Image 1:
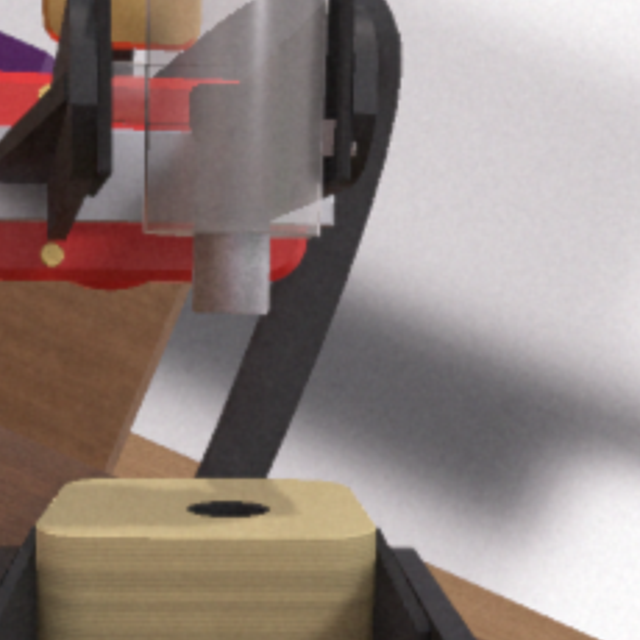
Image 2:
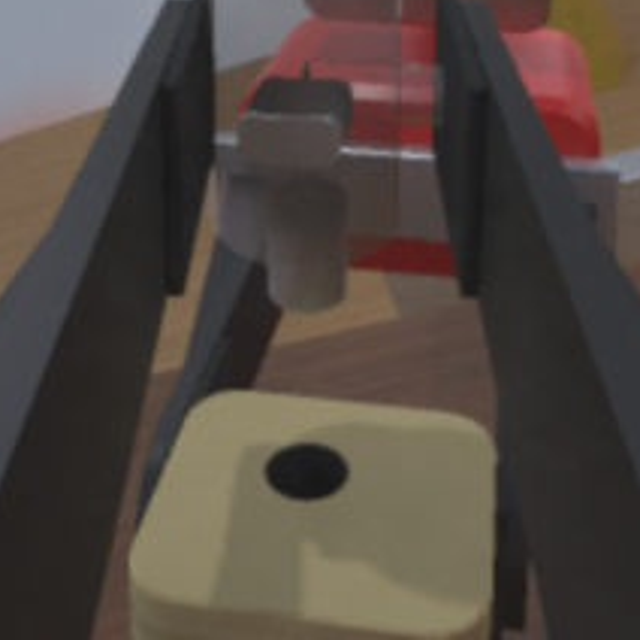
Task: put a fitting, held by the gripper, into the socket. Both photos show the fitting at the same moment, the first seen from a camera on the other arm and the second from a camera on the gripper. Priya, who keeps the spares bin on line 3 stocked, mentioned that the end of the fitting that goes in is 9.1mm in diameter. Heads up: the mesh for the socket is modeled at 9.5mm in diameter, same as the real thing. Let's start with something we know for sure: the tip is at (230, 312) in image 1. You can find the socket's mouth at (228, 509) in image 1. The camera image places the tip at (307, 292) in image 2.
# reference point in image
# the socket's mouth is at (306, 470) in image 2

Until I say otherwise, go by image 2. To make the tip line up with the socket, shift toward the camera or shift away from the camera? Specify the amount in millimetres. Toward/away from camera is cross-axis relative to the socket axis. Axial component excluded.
0.0 mm
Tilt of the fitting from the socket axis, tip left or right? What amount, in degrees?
1° right
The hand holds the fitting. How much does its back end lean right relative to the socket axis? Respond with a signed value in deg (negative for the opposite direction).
-1
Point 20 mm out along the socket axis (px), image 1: (229, 344)
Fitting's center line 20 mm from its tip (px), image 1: (233, 139)
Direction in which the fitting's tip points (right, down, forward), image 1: [-0.02, 0.99, 0.15]
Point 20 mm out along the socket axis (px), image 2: (307, 321)
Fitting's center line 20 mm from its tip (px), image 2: (306, 130)
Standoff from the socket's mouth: 23.8 mm
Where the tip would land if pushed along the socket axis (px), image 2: (307, 470)
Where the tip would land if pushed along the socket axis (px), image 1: (228, 509)
